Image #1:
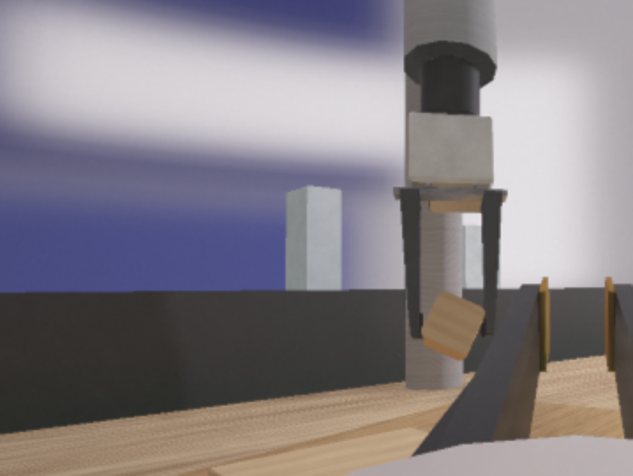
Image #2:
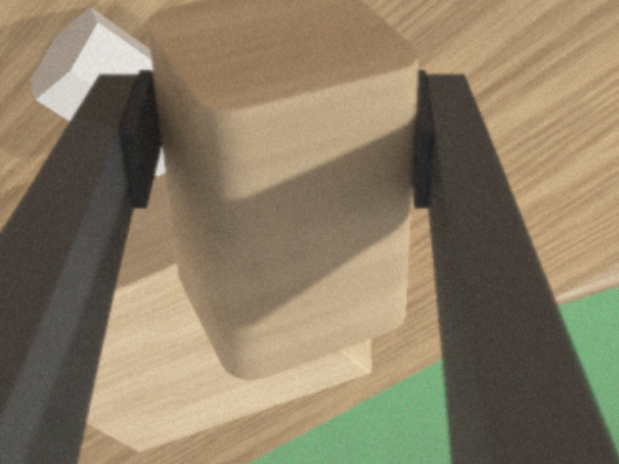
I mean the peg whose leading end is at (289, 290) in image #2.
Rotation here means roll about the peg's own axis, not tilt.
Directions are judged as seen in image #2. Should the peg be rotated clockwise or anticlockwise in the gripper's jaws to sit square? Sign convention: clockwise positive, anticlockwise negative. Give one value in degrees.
26
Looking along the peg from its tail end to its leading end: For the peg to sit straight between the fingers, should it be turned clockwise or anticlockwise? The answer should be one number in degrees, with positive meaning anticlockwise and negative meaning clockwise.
-26
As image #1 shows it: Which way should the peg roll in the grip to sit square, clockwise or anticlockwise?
anticlockwise
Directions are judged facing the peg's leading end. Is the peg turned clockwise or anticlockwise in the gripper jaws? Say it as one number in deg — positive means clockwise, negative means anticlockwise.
26
